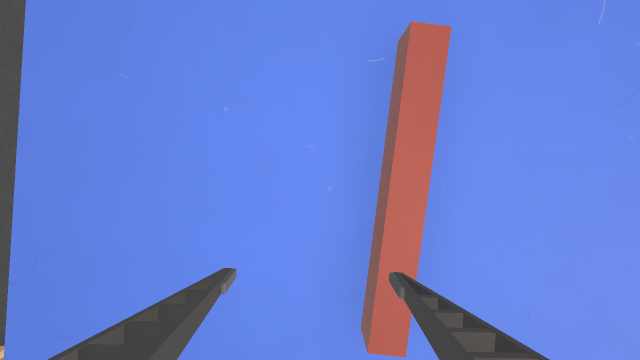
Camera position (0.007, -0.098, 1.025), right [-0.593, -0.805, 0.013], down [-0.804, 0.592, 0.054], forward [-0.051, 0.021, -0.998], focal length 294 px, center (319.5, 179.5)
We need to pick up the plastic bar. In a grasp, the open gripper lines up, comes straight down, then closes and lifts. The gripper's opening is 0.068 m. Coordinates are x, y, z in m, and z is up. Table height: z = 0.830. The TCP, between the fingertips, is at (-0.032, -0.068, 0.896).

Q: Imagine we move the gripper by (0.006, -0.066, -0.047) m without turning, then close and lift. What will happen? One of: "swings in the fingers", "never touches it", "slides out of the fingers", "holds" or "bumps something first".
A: holds
